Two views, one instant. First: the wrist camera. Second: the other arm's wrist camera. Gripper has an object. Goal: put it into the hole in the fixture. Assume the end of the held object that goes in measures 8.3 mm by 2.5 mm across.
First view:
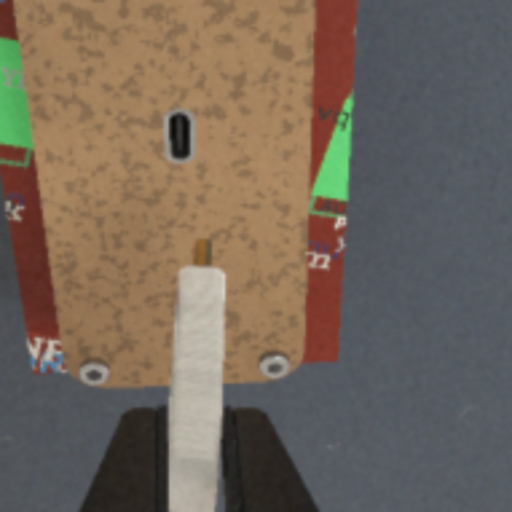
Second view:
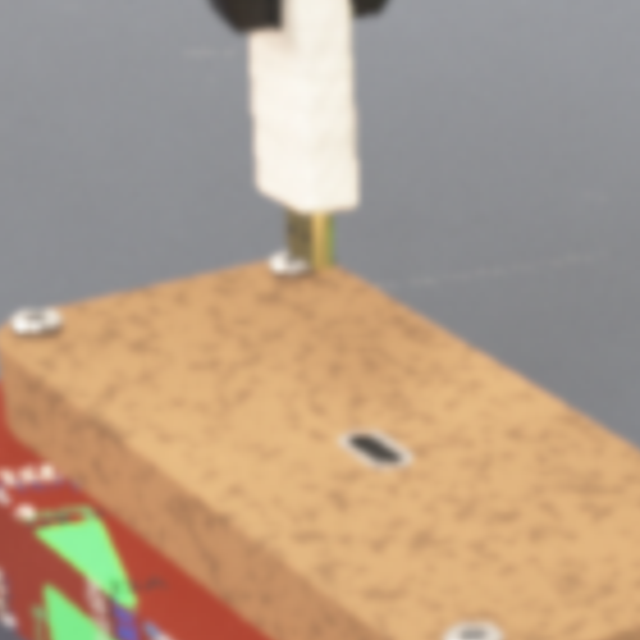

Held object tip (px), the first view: (202, 257)
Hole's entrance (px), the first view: (179, 136)
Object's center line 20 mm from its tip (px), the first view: (197, 379)
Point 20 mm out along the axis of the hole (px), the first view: (183, 223)
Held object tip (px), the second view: (311, 261)
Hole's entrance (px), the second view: (375, 449)
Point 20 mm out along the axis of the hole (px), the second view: (360, 281)
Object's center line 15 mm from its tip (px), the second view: (304, 124)
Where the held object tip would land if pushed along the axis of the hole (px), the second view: (329, 437)
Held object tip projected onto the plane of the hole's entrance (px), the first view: (196, 164)
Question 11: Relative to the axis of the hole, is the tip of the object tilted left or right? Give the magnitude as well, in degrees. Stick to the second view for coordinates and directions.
Left, 3°
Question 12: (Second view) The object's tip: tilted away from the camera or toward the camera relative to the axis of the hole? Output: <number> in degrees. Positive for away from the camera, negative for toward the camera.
-6
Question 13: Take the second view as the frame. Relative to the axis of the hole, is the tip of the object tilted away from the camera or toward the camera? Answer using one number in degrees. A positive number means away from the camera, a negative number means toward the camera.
-6
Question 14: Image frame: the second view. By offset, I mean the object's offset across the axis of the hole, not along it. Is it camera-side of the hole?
No.
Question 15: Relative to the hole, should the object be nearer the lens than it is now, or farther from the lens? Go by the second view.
Nearer
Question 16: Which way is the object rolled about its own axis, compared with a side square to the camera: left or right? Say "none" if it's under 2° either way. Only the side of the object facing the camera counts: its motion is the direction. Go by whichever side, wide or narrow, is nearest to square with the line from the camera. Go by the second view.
Right
